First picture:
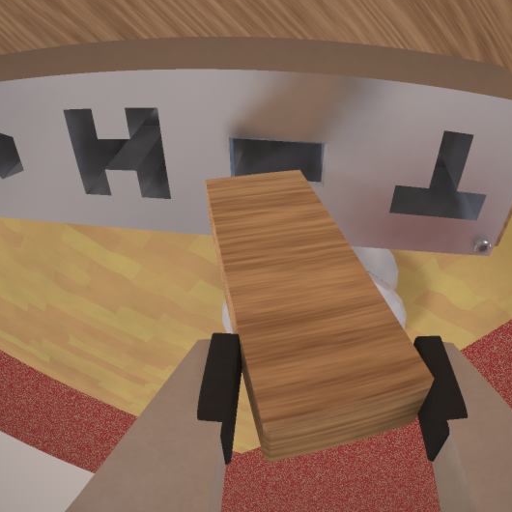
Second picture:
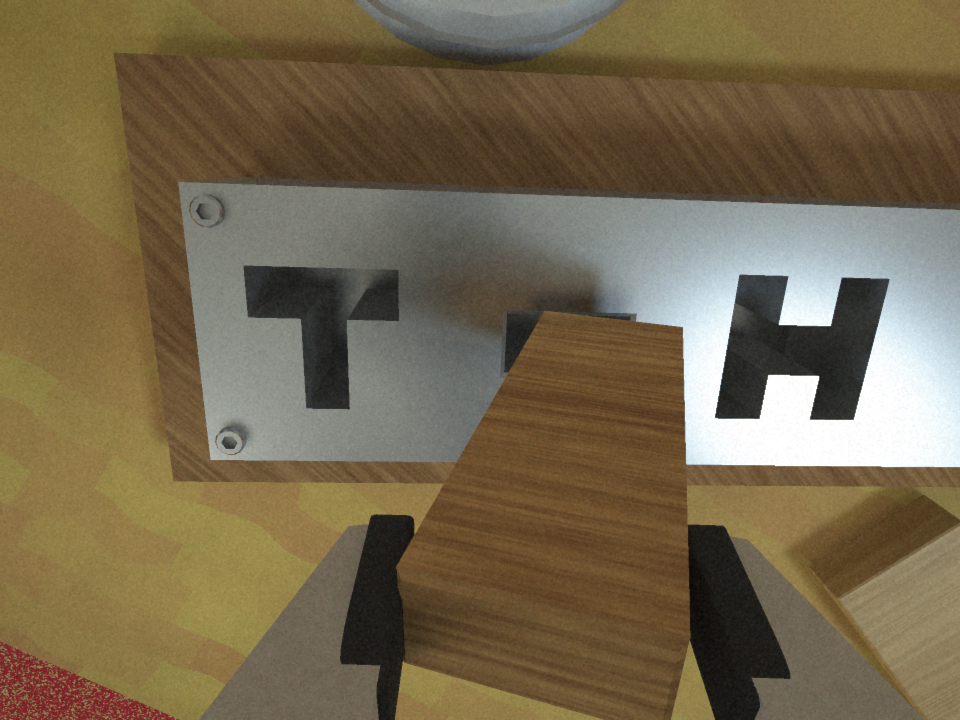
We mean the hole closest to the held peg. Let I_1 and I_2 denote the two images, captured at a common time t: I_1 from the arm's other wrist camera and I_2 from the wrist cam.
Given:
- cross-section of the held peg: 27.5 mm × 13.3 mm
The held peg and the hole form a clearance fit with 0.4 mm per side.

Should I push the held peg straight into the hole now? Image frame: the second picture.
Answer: No. Swing the held peg's tail end 19° right and 6° up in the image, pivoting on its tip. Move the held peg 6 mm left and 3 mm down in the image. Then guide it straight in.
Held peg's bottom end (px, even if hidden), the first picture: (253, 193)
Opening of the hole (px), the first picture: (277, 162)
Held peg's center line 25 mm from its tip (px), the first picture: (272, 241)
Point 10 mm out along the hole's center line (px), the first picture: (274, 179)
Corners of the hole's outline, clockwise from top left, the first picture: (232, 139), (324, 145), (320, 183), (234, 177)
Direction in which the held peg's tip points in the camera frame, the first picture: [-0.25, -0.54, 0.80]
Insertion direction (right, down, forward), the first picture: [0.08, -0.65, 0.76]
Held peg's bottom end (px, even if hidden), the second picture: (608, 347)
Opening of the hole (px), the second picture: (567, 346)
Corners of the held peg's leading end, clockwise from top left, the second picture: (548, 313), (677, 328), (668, 381), (545, 363)
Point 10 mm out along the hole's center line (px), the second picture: (576, 359)
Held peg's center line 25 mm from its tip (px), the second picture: (594, 403)
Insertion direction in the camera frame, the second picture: [-0.05, -0.32, 0.95]
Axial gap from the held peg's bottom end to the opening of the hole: 12 mm
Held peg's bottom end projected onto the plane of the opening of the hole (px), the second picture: (594, 331)
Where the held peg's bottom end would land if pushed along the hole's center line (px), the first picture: (258, 170)
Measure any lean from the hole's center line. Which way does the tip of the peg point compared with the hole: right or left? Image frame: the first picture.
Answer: Left
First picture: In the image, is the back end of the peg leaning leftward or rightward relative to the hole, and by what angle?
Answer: Rightward, 18°
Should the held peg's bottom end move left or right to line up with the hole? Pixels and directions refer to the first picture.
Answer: Right
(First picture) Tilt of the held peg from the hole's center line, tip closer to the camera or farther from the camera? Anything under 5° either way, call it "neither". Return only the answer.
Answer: Farther
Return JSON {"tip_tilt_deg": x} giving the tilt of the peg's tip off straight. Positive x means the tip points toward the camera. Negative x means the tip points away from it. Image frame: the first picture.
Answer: {"tip_tilt_deg": -11}
